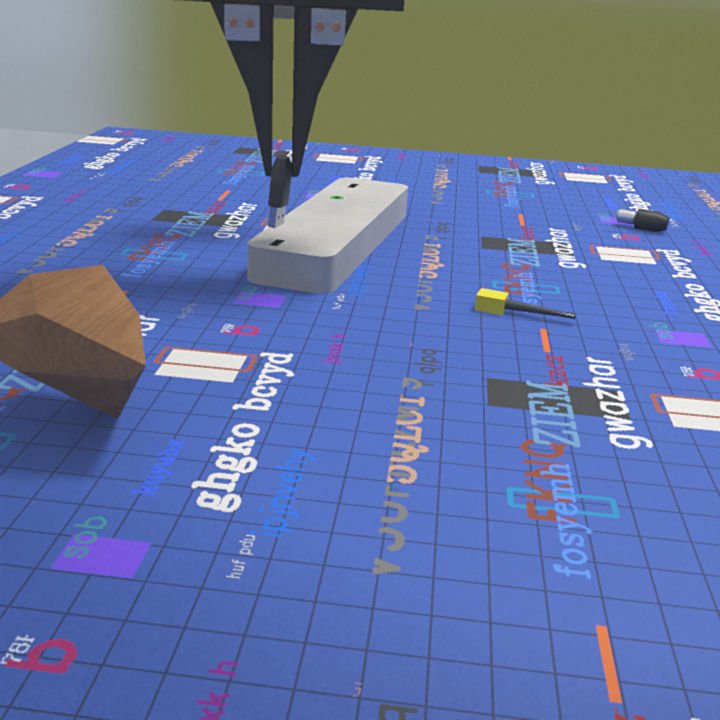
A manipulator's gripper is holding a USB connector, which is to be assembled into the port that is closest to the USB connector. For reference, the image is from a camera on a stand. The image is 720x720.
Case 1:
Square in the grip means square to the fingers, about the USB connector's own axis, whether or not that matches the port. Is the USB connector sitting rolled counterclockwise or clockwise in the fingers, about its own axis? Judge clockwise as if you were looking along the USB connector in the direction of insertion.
Clockwise
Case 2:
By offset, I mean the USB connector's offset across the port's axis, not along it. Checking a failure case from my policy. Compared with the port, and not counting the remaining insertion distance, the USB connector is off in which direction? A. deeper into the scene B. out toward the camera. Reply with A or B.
A
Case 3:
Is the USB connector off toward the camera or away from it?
away
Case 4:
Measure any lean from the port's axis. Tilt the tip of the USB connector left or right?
Right
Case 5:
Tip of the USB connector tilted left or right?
Left
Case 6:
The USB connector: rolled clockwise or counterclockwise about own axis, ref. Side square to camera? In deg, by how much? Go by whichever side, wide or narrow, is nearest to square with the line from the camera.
Clockwise, 23.9 deg
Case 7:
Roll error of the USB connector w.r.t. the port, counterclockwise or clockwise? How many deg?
Clockwise, 4.1 deg
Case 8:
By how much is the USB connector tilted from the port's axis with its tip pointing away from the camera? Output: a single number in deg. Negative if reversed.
0.7
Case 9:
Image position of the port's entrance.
(276, 242)
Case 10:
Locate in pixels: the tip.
(275, 225)
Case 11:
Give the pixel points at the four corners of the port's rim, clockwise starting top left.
(268, 245), (276, 239), (285, 240), (277, 246)
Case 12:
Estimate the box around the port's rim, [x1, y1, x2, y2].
[268, 239, 285, 246]
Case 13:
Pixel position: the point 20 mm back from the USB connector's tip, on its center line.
(279, 190)
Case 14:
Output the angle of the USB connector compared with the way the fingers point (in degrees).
5.2 deg
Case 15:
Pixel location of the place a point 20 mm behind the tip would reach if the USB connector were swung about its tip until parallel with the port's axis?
(276, 190)
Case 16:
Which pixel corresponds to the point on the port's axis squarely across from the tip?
(277, 226)
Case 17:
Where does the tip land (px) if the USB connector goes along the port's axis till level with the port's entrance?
(275, 241)
